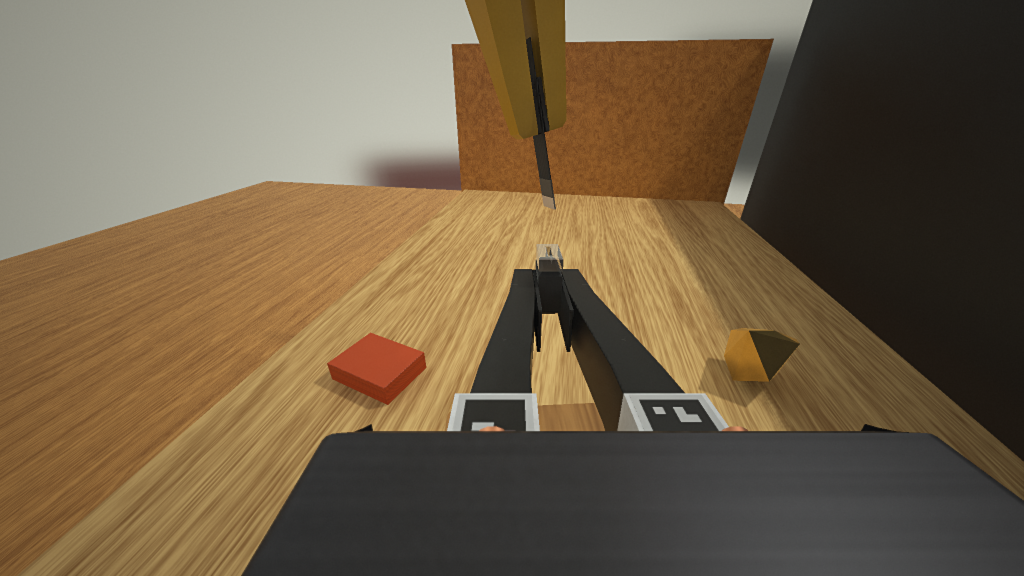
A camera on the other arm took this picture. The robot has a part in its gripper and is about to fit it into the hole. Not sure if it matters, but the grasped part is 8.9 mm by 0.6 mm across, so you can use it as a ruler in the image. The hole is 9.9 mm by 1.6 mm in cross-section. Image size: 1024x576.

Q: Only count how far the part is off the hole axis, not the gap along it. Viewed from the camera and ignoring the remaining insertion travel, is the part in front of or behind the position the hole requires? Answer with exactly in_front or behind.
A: in_front

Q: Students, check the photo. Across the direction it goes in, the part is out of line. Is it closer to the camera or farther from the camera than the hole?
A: Closer

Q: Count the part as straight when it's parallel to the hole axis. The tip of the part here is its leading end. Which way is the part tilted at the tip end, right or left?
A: Right

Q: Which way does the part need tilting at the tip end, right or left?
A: Left

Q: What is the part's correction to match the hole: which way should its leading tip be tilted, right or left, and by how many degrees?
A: Left, 11 degrees
